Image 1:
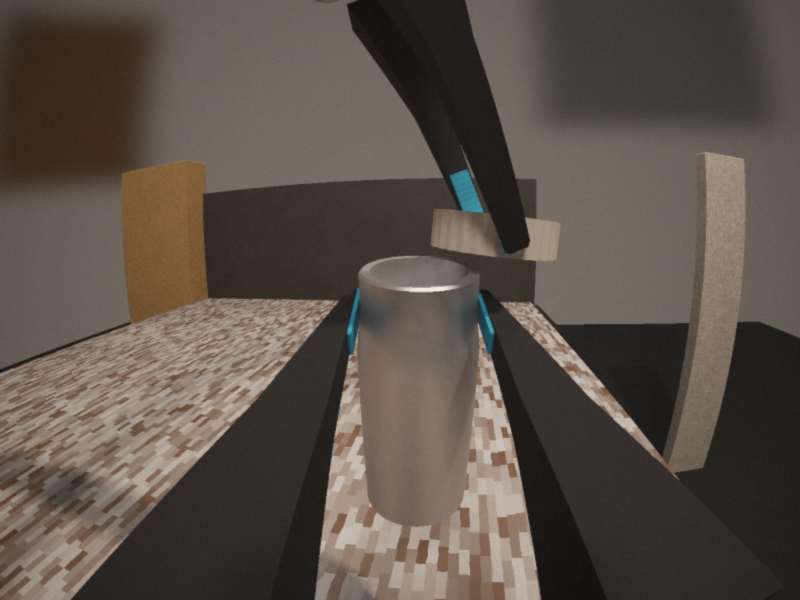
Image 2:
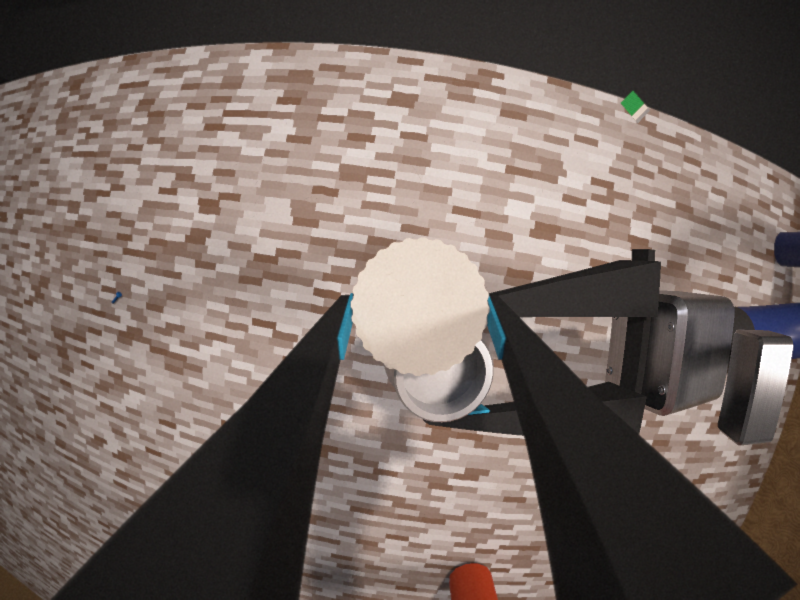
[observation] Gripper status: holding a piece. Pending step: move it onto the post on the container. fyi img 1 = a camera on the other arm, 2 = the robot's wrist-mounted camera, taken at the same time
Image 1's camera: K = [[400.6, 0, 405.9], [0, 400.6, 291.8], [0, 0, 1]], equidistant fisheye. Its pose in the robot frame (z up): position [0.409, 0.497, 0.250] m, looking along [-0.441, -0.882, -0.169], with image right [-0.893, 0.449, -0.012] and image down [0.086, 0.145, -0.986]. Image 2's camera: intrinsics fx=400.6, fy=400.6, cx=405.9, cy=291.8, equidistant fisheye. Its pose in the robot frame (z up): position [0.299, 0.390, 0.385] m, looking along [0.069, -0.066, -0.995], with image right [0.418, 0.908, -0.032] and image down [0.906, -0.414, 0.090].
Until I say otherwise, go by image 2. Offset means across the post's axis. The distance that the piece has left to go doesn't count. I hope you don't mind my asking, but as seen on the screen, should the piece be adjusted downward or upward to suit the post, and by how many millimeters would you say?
Downward, 28 mm

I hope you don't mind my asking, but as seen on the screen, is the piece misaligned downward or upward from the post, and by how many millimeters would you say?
Upward, 28 mm

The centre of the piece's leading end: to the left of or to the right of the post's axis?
Left

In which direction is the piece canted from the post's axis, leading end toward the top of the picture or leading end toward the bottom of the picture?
Down

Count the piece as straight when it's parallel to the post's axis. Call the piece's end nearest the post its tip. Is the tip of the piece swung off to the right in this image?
Yes.

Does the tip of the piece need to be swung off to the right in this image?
No.
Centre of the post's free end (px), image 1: [419, 269]
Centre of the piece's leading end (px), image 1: [493, 251]
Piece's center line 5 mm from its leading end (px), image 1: [495, 237]
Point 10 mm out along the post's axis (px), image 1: [419, 240]
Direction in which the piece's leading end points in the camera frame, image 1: [-0.08, 0.98, 0.20]
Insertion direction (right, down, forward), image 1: [0.00, 0.95, 0.33]
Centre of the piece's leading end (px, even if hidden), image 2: [419, 305]
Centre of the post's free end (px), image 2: [445, 375]
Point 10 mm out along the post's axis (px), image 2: [451, 383]
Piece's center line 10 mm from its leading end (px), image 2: [420, 306]
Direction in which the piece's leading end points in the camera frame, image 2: [0.00, 0.00, 1.00]
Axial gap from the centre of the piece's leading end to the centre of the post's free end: 0.4 cm
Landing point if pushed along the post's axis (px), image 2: [417, 304]
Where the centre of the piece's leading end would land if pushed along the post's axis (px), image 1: [493, 260]

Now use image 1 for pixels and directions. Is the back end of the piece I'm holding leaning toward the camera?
No.

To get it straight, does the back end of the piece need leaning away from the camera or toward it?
Toward the camera

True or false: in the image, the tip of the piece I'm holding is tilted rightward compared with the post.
False
